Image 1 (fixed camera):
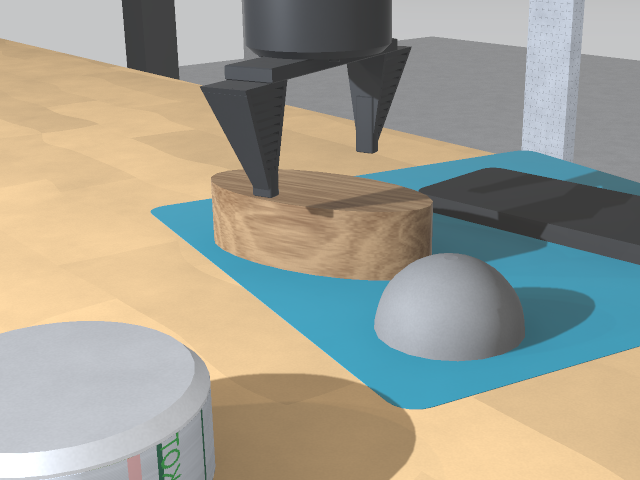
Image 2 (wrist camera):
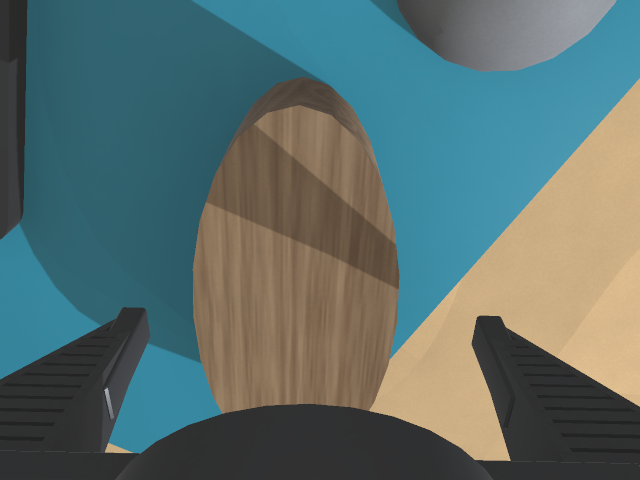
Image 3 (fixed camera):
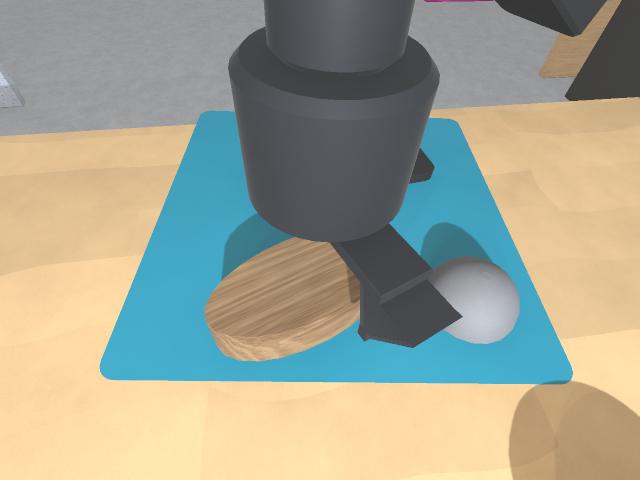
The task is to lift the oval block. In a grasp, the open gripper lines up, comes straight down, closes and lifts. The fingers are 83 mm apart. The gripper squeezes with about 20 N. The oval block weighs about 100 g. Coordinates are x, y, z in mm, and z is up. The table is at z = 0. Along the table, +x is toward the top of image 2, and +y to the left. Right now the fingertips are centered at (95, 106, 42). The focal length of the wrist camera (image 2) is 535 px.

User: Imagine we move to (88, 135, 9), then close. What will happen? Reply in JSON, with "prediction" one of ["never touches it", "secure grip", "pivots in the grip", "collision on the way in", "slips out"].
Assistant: {"prediction": "collision on the way in"}

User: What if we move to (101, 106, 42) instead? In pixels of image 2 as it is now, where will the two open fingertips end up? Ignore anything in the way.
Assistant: (145, 304) and (476, 312)
